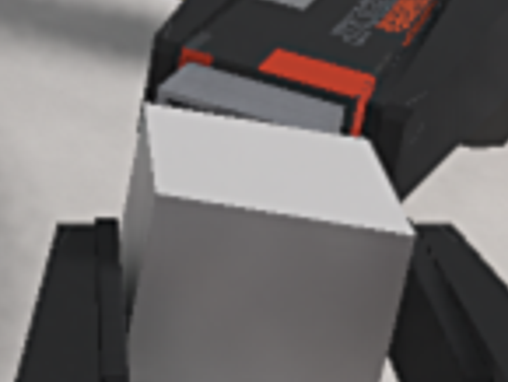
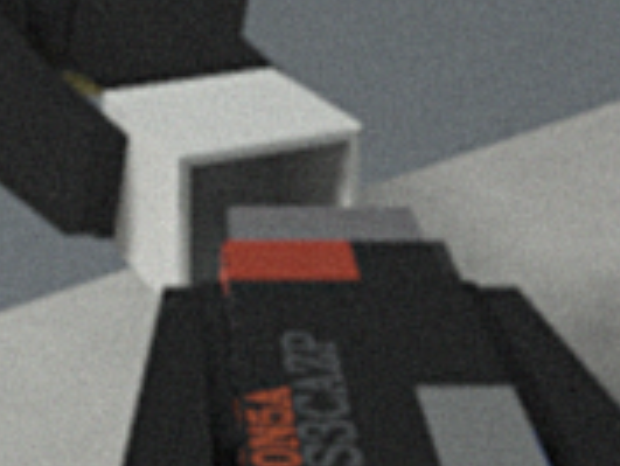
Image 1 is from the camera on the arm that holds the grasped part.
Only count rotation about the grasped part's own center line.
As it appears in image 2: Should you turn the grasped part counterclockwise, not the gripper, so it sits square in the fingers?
no

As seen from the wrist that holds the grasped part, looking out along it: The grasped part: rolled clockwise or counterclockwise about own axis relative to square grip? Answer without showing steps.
clockwise

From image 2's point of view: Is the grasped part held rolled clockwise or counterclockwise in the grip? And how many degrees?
10° counterclockwise
